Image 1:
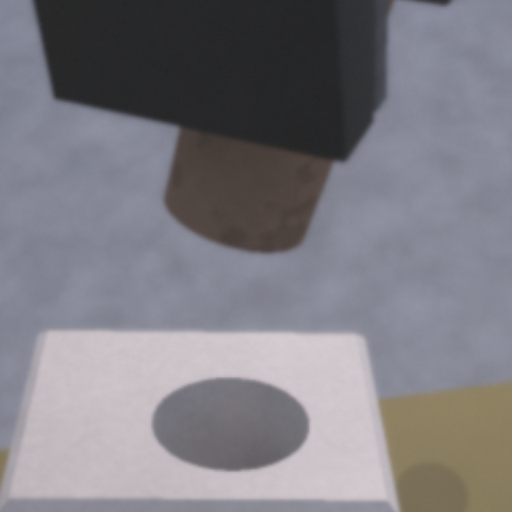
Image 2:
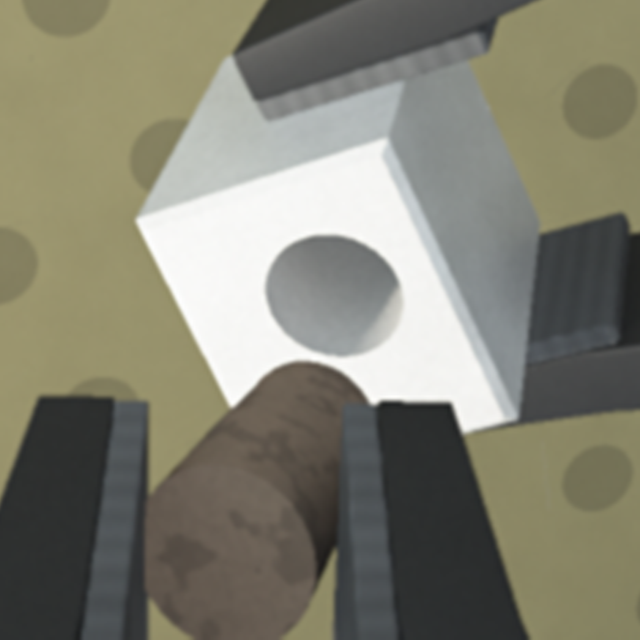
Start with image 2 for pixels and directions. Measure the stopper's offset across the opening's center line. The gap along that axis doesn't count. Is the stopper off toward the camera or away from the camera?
toward the camera

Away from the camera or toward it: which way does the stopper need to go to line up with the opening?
away

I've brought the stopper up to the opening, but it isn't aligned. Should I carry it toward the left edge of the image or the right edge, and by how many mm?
The left edge, 1 mm

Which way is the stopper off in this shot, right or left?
It's off to the right.

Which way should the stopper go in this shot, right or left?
It should go left.

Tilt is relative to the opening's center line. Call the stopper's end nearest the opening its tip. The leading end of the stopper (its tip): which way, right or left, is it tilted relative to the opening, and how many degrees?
Right, 8.5°

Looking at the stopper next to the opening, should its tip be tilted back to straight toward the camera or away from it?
Its tip should be tilted back toward the camera.

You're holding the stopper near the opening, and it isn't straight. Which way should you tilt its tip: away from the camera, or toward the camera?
toward

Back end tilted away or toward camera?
toward
